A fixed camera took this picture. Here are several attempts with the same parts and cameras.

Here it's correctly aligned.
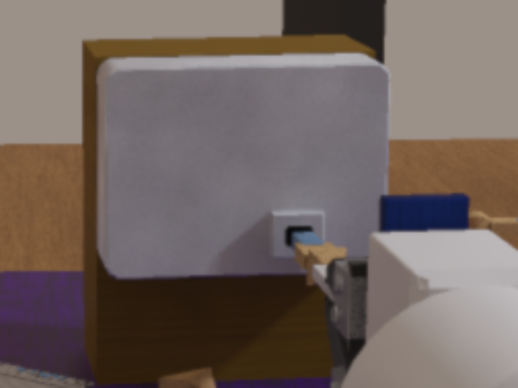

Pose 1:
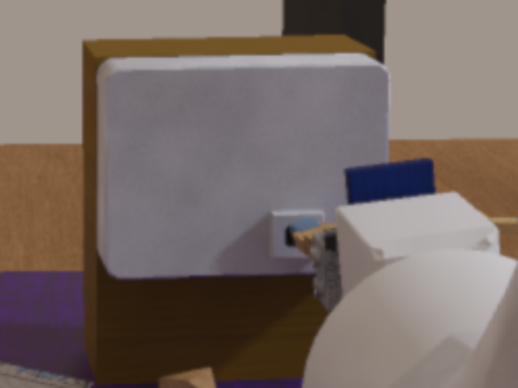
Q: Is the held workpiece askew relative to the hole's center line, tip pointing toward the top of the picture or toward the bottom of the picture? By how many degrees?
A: down, 4°
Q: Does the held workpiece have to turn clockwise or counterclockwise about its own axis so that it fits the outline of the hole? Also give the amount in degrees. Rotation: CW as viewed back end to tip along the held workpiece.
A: clockwise, 17°
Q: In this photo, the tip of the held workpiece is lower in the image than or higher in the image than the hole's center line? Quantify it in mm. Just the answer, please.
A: higher, 3.6 mm
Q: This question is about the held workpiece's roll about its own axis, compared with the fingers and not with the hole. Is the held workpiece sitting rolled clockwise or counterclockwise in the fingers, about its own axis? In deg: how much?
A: counterclockwise, 11°
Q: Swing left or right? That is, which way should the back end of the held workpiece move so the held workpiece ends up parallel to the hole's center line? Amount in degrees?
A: 0°
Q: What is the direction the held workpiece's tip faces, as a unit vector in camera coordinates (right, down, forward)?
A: [-0.09, -0.19, 0.98]

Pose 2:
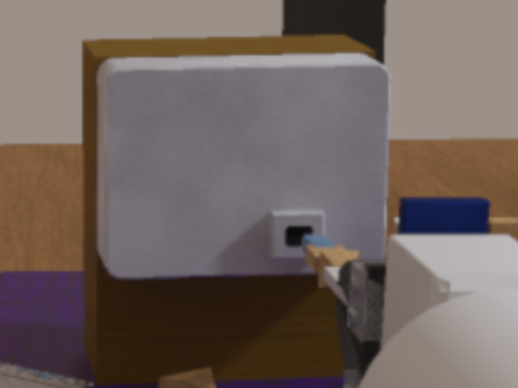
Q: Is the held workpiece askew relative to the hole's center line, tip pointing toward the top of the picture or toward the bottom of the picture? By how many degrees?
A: 0°
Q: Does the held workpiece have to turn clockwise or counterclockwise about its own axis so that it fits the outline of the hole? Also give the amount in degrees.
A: counterclockwise, 2°
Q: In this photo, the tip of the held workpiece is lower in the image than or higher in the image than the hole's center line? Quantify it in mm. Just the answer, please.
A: lower, 0.2 mm
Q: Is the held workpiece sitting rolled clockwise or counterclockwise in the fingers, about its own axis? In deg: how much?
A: 0°
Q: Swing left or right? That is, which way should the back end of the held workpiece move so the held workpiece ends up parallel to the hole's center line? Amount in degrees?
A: 0°
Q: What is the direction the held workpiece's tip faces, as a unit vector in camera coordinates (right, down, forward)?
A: [-0.09, -0.25, 0.96]

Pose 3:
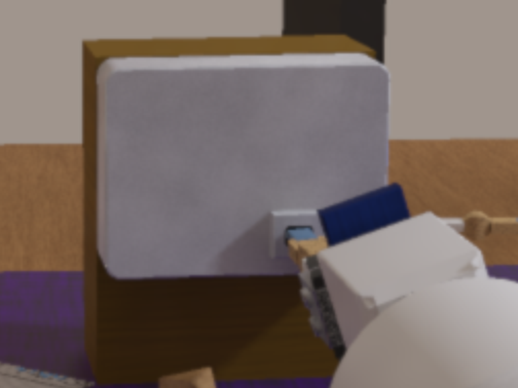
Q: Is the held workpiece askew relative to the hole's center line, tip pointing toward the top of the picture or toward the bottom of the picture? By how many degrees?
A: down, 2°
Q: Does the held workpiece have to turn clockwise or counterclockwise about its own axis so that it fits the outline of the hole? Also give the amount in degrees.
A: clockwise, 5°
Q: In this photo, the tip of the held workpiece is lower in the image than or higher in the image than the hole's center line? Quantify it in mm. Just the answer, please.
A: lower, 0.2 mm
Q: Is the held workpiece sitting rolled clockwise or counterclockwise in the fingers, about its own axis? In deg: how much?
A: clockwise, 13°
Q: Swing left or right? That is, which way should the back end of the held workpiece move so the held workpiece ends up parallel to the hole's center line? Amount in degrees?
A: right, 2°
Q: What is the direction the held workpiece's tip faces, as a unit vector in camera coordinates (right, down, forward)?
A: [-0.05, -0.22, 0.97]

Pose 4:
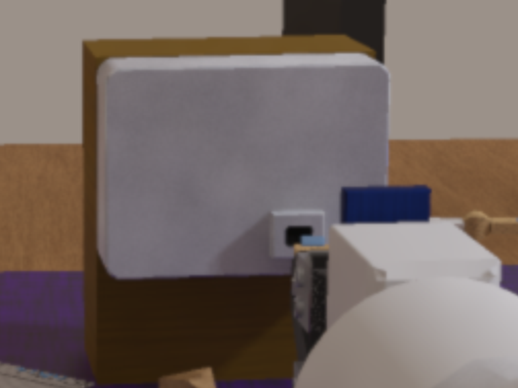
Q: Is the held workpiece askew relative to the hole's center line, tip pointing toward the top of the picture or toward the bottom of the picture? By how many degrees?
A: down, 3°
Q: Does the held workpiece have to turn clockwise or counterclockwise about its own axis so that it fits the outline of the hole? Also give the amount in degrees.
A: 0°
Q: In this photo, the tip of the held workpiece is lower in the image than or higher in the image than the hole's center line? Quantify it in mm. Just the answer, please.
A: lower, 0.1 mm
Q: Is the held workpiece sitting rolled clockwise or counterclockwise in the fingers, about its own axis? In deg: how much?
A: 0°
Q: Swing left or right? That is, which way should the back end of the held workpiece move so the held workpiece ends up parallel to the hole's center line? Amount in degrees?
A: right, 12°
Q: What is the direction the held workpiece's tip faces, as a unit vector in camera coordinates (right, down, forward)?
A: [0.12, -0.21, 0.97]

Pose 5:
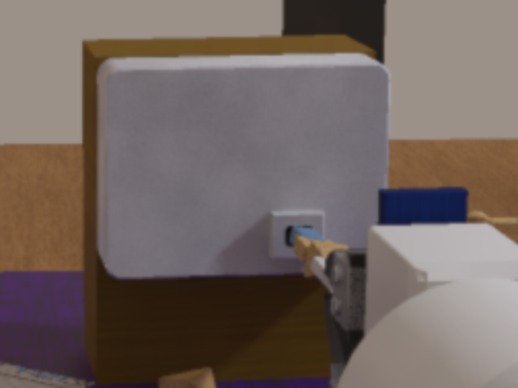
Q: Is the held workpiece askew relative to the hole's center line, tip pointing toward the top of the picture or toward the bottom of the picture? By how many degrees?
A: 0°
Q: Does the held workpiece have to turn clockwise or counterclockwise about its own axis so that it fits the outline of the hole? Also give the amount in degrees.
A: counterclockwise, 10°
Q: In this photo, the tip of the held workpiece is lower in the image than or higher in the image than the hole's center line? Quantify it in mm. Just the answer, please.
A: higher, 1.5 mm
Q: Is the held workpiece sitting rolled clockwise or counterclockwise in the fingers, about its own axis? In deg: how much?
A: clockwise, 10°
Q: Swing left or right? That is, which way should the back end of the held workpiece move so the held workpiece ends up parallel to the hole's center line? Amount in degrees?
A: 0°
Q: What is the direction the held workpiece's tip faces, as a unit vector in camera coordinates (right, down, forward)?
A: [-0.09, -0.25, 0.96]

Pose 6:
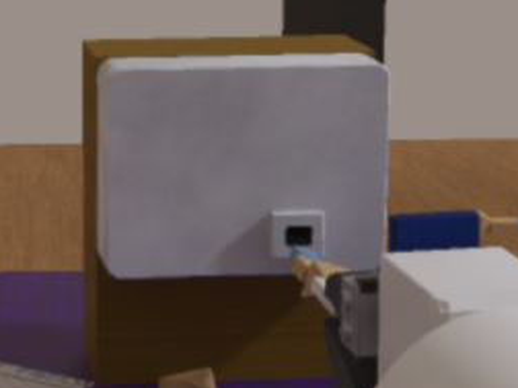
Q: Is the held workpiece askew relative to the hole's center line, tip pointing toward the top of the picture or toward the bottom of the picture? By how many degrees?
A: 0°
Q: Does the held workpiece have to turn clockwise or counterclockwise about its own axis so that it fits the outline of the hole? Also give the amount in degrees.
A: counterclockwise, 17°
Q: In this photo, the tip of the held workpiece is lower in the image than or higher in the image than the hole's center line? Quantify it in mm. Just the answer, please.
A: lower, 2.4 mm
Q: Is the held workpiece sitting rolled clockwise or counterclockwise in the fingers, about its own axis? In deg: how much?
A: clockwise, 18°
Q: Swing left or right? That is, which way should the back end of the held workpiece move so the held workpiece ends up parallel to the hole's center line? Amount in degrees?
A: 0°
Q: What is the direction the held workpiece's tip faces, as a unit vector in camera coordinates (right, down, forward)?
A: [-0.09, -0.25, 0.96]
